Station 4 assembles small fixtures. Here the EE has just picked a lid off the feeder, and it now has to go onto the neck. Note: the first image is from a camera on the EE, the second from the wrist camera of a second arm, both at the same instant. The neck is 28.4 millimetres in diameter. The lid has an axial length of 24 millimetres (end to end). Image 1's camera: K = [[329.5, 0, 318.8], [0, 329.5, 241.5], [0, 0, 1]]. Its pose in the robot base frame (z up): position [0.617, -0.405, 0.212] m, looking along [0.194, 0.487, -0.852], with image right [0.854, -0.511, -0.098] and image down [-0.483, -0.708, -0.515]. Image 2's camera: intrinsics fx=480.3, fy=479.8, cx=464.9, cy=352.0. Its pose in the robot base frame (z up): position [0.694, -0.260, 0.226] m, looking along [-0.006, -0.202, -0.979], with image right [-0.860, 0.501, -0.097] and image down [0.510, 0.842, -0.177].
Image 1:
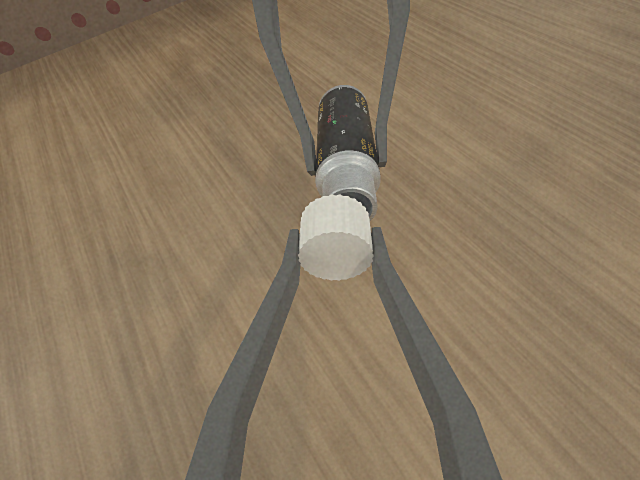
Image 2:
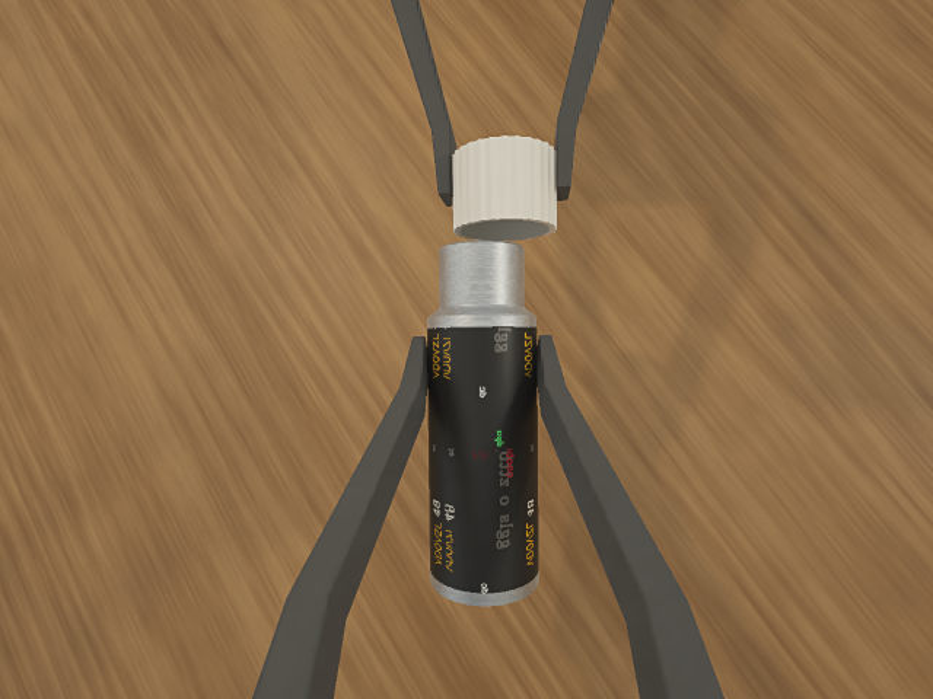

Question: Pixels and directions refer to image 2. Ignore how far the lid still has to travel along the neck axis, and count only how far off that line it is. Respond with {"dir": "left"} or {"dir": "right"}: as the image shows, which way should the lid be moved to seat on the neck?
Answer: {"dir": "left"}
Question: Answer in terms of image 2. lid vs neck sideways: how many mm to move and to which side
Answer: 7.9 mm, left
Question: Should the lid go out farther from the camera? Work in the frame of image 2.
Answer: No
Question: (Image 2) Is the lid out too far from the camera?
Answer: Yes
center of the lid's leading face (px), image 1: (334, 221)
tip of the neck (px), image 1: (349, 209)
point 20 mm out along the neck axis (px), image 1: (351, 238)
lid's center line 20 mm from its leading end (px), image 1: (335, 250)
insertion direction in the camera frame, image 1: [0.02, -0.73, 0.68]
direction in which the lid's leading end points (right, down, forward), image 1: [0.02, -0.73, 0.68]
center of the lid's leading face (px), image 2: (504, 231)
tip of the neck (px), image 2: (480, 249)
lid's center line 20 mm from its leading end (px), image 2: (504, 170)
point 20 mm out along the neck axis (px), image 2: (480, 188)
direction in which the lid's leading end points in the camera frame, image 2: [0.01, 1.00, 0.02]
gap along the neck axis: 6.0 mm
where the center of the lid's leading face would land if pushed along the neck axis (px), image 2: (504, 249)
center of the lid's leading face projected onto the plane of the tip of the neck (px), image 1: (334, 213)
